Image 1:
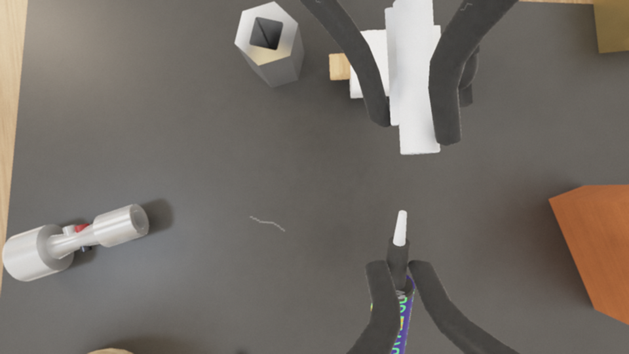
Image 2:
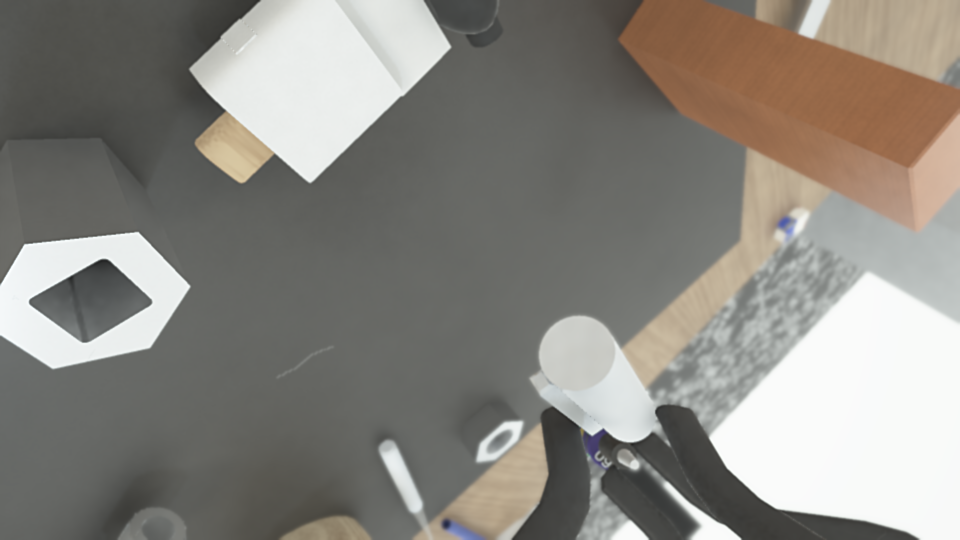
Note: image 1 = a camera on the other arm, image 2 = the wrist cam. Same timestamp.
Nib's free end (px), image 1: (402, 212)
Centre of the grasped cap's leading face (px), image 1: (420, 153)
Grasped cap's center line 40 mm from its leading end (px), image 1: (412, 9)
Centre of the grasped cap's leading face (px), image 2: (628, 414)
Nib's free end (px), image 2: (635, 464)
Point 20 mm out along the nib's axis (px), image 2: (662, 486)
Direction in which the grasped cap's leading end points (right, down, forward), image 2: [0.39, 0.41, 0.83]
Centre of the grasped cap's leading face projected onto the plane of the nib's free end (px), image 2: (615, 408)
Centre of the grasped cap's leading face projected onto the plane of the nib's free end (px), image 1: (414, 191)
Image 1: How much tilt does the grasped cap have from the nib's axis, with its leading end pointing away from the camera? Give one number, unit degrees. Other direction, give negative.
-26.0
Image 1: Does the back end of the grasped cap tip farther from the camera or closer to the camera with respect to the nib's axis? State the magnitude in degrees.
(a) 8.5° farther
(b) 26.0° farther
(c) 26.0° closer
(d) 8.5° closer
b
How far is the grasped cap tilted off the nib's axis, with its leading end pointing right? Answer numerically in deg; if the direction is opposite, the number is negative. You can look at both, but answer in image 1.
10.2
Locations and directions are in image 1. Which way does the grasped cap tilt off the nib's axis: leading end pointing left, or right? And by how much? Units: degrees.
Right, 10.2°
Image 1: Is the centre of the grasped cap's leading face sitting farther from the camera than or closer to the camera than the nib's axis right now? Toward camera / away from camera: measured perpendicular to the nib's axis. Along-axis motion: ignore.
Farther
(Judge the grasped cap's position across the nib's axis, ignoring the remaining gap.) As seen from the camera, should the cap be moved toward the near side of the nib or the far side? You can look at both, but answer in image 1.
near
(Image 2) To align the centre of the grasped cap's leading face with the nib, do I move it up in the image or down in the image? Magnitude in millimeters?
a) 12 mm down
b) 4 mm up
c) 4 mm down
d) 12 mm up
a
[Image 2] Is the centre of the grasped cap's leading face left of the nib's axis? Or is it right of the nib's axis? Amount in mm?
Left, 4 mm
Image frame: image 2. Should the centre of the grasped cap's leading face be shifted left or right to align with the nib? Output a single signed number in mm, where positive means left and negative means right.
-4
